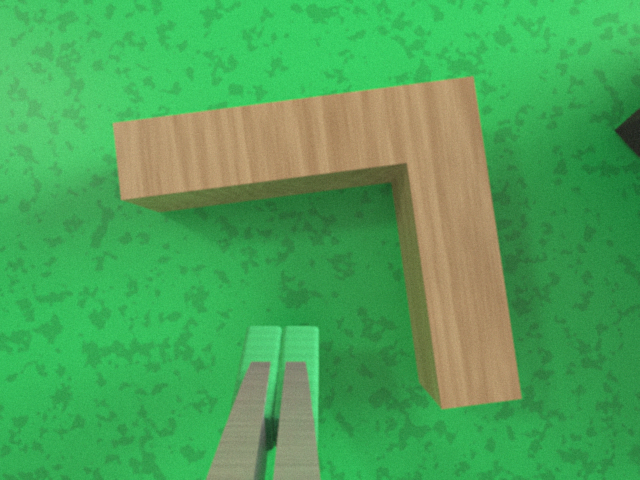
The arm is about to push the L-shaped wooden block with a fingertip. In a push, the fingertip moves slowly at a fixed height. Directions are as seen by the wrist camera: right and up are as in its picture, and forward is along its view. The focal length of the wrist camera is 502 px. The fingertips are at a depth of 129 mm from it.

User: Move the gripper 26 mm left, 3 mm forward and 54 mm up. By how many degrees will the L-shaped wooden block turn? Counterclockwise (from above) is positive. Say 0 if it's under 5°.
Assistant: -18

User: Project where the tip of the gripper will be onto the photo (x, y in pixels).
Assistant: (184, 134)

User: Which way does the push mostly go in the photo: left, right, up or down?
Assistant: up

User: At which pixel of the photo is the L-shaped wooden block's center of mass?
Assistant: (359, 201)

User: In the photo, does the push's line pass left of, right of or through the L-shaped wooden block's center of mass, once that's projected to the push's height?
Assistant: Left of it

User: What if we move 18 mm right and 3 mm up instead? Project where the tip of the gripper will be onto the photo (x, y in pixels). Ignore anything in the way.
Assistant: (354, 332)

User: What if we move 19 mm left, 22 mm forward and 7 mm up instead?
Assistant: (224, 303)

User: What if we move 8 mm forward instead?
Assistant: (285, 335)
